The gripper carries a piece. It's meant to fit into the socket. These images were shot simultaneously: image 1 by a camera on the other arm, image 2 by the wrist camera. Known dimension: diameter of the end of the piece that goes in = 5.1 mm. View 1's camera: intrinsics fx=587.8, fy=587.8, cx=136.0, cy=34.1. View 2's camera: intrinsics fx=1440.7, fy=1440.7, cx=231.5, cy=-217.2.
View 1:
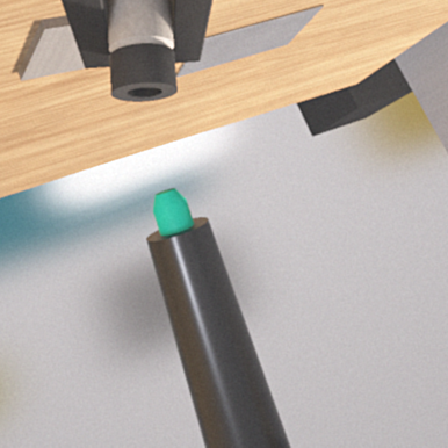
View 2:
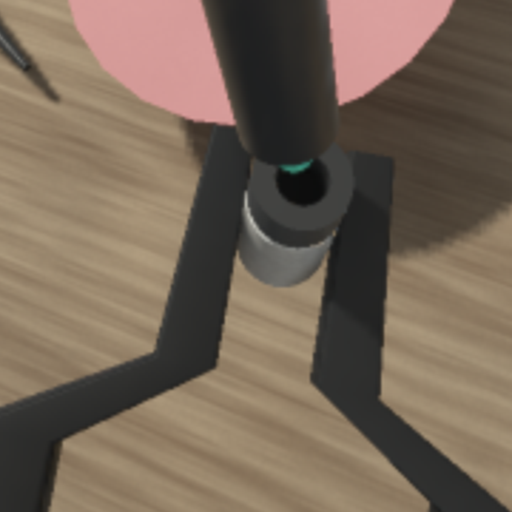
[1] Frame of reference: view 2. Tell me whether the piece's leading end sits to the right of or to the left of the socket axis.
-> left
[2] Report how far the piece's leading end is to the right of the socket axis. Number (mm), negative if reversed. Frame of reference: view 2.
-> -1
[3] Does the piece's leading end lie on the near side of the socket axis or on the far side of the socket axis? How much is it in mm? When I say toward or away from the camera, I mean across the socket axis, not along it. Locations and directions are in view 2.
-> near side, 4 mm
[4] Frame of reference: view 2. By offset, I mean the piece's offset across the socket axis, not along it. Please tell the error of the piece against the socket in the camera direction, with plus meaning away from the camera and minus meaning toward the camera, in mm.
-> -4 mm
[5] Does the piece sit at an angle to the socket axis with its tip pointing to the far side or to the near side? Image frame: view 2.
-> near side
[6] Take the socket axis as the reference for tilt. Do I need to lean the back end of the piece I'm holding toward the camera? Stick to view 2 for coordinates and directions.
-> Yes.
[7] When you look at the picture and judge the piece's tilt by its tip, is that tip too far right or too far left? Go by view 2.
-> The tip is too far right.
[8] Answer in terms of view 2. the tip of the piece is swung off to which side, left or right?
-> right
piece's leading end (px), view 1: (165, 191)
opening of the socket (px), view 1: (144, 92)
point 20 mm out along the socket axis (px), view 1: (152, 223)
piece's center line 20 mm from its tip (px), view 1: (210, 331)
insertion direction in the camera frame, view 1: [-0.06, -0.93, 0.37]
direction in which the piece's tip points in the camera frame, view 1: [-0.31, -0.94, 0.13]
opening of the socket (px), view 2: (302, 179)
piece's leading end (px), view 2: (295, 157)
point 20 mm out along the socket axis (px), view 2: (327, 110)
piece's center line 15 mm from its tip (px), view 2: (275, 56)
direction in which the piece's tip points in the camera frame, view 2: [0.14, 0.75, 0.65]
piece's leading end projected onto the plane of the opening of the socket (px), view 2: (278, 208)
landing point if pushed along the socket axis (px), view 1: (157, 85)
